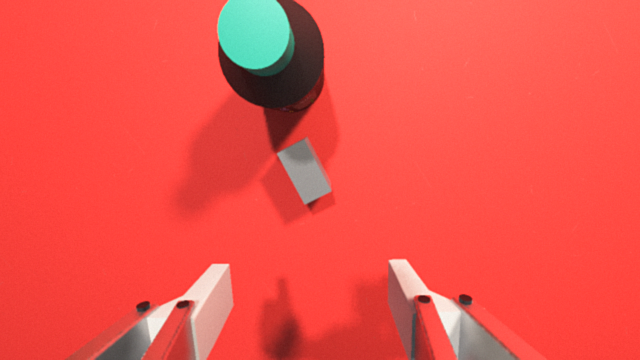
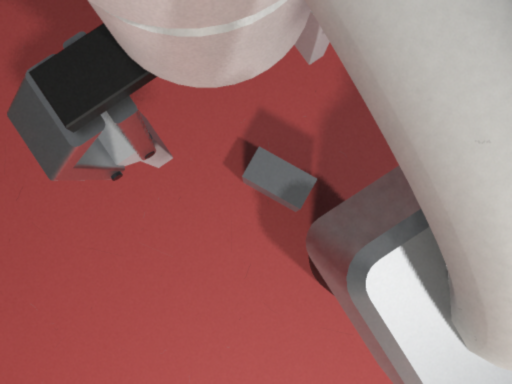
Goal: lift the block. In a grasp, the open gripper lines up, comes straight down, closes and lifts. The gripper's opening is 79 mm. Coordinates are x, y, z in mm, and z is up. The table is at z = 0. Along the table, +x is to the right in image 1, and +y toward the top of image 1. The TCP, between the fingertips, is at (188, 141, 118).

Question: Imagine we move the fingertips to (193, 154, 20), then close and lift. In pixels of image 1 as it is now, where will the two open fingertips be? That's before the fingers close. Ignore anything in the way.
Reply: (273, 205) and (369, 202)

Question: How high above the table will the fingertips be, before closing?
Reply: 20 mm

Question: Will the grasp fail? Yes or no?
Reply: Yes
